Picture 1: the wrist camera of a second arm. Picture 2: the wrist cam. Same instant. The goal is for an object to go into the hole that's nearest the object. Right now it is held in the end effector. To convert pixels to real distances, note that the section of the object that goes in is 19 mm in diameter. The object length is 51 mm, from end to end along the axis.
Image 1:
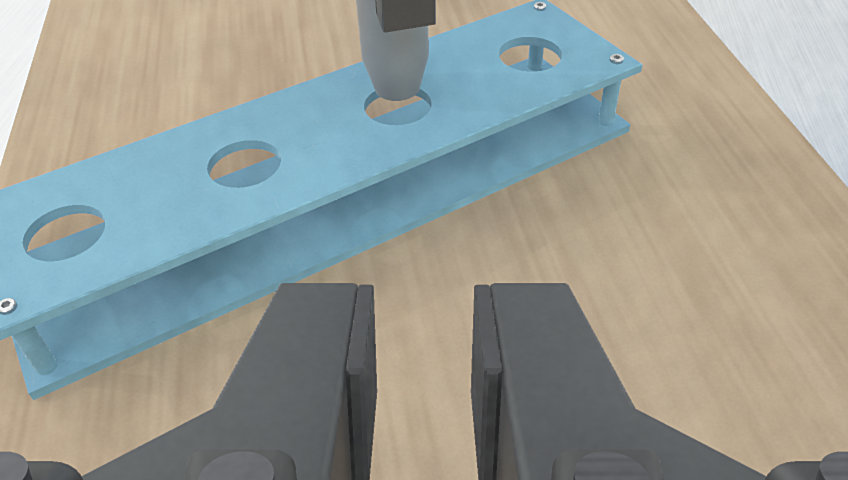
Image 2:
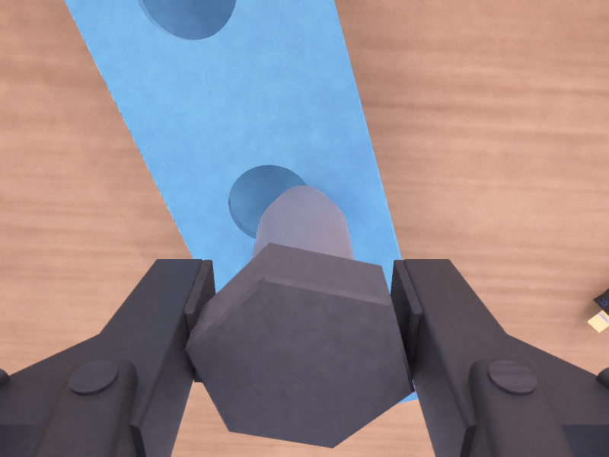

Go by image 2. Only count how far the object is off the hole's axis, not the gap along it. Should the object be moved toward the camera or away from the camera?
toward the camera
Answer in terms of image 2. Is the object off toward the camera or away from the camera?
away from the camera
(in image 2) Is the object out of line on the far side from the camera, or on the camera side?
On the far side from the camera, 0.9 mm.
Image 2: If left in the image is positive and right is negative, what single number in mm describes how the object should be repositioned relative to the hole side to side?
+7.6 mm
